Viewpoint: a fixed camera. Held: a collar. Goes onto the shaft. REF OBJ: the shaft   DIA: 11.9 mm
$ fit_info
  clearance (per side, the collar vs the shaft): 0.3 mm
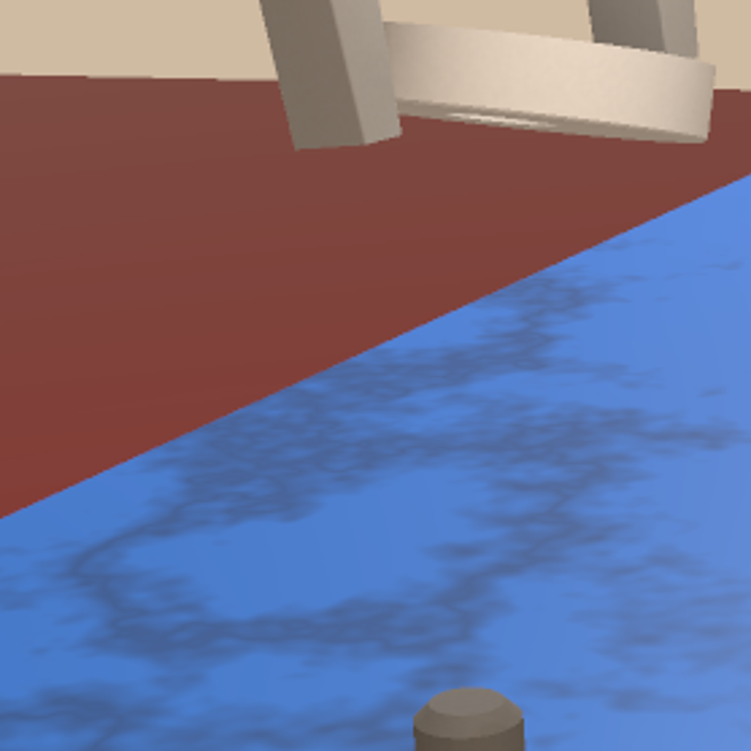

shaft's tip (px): [466, 701]
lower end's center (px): [504, 120]
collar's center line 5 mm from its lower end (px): [509, 73]
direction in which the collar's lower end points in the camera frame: [-0.11, 0.99, 0.05]
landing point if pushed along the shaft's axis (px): [540, 662]
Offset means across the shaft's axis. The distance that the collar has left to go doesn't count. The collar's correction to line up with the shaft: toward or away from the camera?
Toward
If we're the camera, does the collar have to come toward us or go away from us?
toward us
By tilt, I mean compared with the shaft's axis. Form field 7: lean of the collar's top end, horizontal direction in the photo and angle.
Right, 10.6°
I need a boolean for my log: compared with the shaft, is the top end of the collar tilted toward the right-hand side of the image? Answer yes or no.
yes
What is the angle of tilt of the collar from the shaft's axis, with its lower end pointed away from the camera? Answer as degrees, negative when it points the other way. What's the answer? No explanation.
-11.7
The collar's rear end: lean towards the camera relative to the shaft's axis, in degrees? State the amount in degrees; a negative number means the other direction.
-11.7
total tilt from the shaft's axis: 15.8°
